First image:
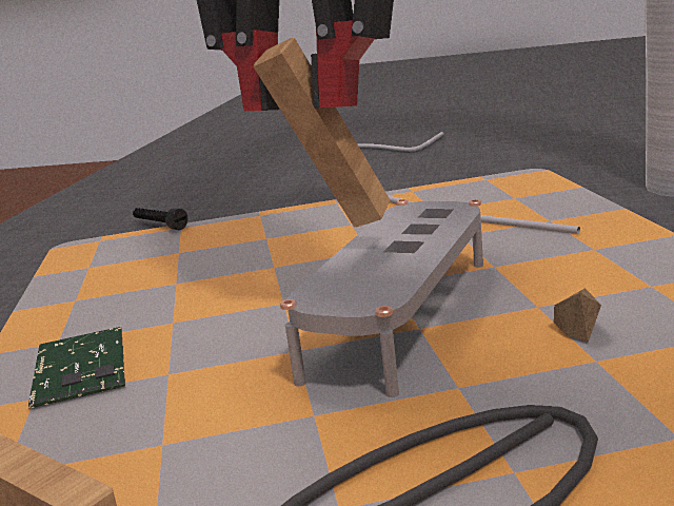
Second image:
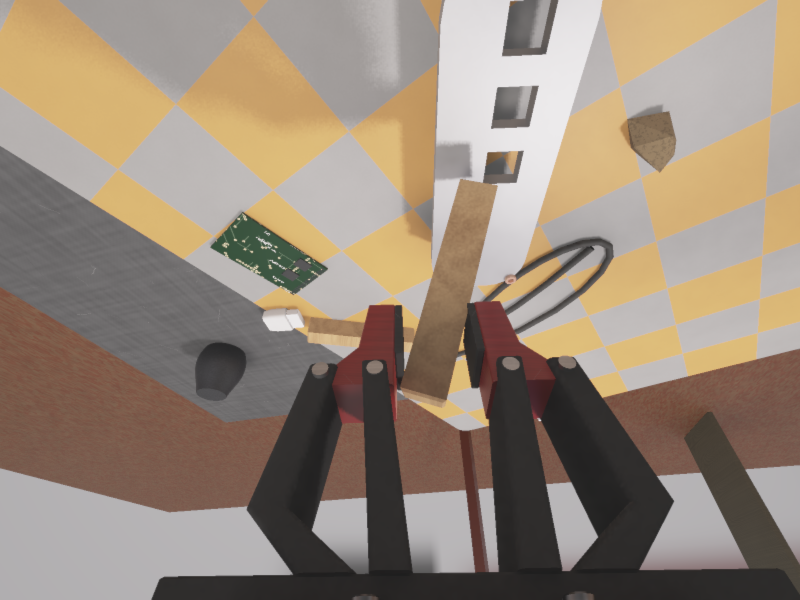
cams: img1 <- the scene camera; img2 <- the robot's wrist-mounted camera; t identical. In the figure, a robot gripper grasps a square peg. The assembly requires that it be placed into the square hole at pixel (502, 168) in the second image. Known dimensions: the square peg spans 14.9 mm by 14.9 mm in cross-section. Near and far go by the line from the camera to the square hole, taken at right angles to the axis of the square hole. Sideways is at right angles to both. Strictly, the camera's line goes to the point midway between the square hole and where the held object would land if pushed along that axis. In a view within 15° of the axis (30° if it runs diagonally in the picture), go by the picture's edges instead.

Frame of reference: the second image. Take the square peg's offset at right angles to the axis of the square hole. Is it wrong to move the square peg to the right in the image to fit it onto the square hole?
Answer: No
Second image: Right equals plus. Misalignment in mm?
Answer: -12.5 mm
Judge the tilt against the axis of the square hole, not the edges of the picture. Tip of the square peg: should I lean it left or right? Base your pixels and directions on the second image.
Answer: Left.
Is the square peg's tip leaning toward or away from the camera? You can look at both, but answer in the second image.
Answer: It's leaning toward the camera.
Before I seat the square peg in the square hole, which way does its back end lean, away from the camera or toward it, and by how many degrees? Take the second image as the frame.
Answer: Away from the camera, by 10 degrees.
